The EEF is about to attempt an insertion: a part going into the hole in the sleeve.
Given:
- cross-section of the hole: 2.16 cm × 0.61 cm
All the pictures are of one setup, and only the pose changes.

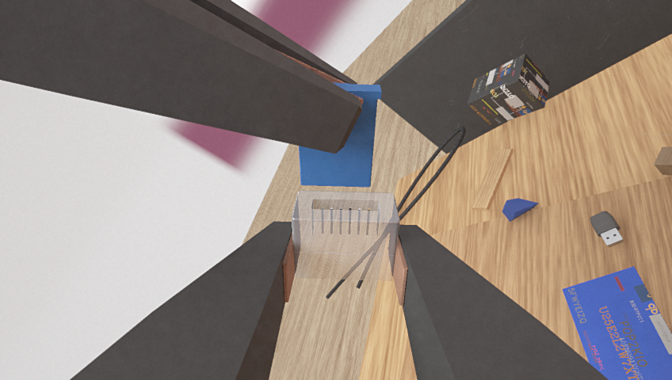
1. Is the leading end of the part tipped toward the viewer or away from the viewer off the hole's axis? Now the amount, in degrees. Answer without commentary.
Away, 3 deg
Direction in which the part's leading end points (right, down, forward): [-0.01, 0.84, 0.55]

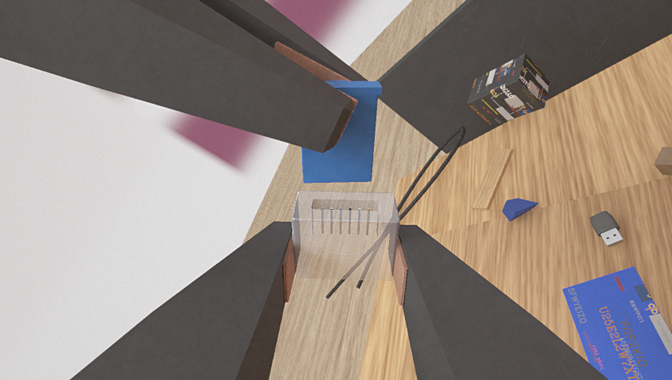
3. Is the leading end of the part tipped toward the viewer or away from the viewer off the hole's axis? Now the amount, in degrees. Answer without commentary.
Away, 2 deg
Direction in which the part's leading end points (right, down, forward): [-0.01, 0.84, 0.54]

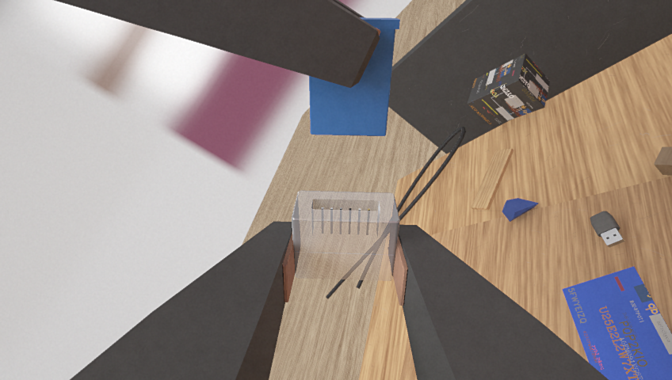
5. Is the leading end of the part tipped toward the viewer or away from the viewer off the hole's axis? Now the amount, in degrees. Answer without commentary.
0 deg
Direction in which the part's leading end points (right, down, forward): [-0.01, 0.86, 0.50]

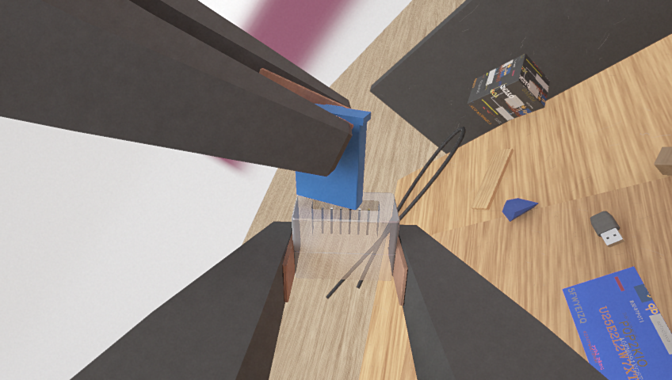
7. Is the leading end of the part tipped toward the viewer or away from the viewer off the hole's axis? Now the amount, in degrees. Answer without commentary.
0 deg
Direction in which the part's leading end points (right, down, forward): [-0.01, 0.86, 0.50]
